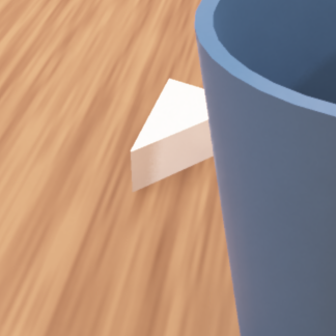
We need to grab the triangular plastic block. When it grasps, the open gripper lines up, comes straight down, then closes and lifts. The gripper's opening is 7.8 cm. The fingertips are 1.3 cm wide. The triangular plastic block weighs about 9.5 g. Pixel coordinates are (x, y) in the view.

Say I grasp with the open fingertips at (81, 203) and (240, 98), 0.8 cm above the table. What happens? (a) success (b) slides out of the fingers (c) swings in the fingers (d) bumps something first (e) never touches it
a
